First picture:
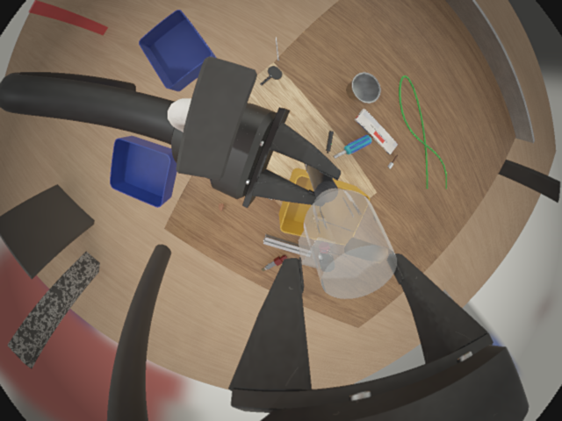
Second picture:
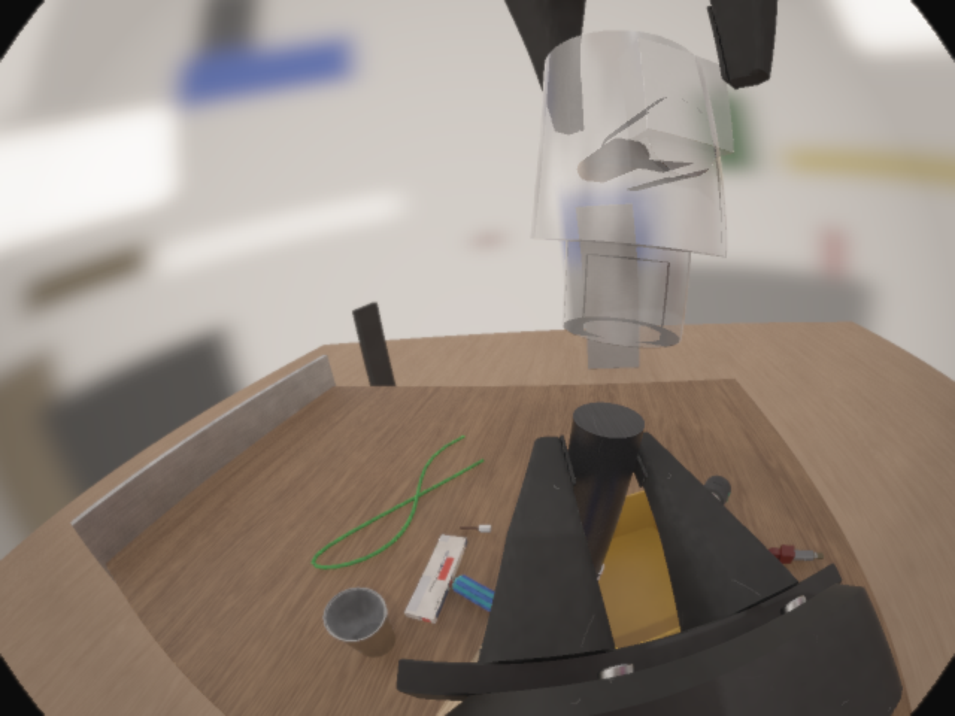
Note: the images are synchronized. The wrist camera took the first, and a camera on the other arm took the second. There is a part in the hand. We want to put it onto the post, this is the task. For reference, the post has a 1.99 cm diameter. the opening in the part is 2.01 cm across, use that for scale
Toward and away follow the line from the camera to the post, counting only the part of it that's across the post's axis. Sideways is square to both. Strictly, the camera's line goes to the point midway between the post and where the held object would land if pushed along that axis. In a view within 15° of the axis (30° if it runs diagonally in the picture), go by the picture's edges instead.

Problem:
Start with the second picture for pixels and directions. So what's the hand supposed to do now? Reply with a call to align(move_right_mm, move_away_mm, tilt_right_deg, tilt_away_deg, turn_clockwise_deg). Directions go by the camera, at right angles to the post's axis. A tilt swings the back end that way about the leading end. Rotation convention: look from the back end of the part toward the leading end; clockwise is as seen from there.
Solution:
align(0.0, 0.0, 0, 0, 0)
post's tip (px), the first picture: (326,192)
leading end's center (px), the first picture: (333,206)
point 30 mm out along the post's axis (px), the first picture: (335,211)
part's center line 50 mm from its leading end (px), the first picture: (352,254)
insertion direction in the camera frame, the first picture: [0.00, -0.52, 0.86]
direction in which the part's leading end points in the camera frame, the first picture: [0.00, -0.52, 0.86]
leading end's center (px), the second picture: (621,330)
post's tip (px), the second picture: (609,418)
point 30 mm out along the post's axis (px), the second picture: (624,306)
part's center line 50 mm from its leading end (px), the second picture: (628,125)
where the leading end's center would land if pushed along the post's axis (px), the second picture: (609,418)
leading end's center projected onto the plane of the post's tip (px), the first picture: (326,192)
